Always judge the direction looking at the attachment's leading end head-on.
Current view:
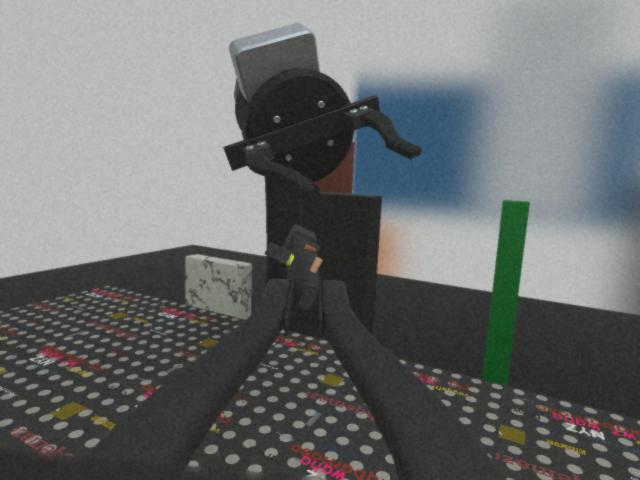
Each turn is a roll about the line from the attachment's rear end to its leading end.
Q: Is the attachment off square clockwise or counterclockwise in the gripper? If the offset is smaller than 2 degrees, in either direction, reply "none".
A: Counterclockwise
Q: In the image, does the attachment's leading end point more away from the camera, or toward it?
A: Away
